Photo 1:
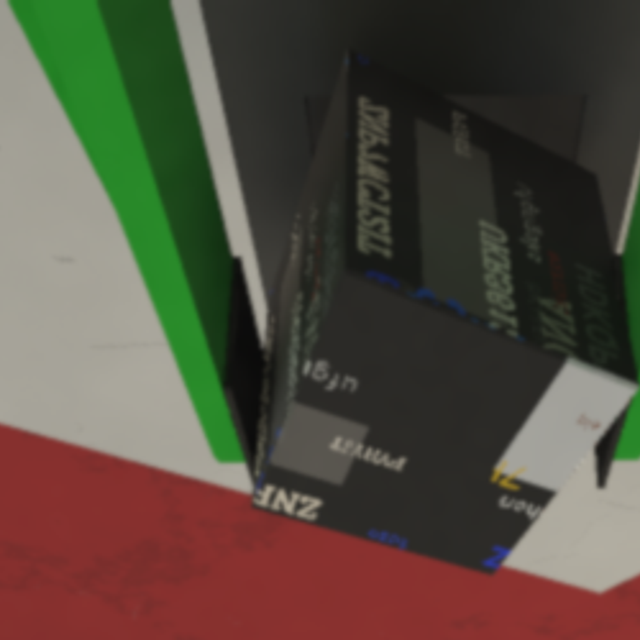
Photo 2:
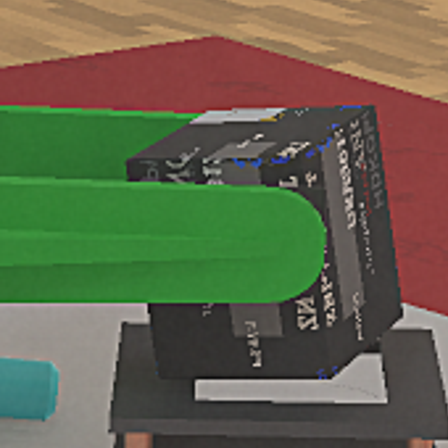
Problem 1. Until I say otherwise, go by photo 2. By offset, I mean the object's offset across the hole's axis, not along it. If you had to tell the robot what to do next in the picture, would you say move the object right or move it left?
I'd say move it right.

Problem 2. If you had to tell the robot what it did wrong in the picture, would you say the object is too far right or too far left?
I'd say it's too far left.

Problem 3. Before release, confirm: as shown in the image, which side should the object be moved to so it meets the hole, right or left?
Right

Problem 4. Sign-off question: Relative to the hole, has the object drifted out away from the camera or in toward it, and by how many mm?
In toward the camera, 3.3 mm

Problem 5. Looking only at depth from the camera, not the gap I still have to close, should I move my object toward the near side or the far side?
Toward the far side.

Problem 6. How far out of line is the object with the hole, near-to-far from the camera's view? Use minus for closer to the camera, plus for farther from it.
-3.3 mm

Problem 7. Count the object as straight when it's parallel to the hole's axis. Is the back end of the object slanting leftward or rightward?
It slants leftward.

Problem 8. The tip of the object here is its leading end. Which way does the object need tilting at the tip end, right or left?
Left
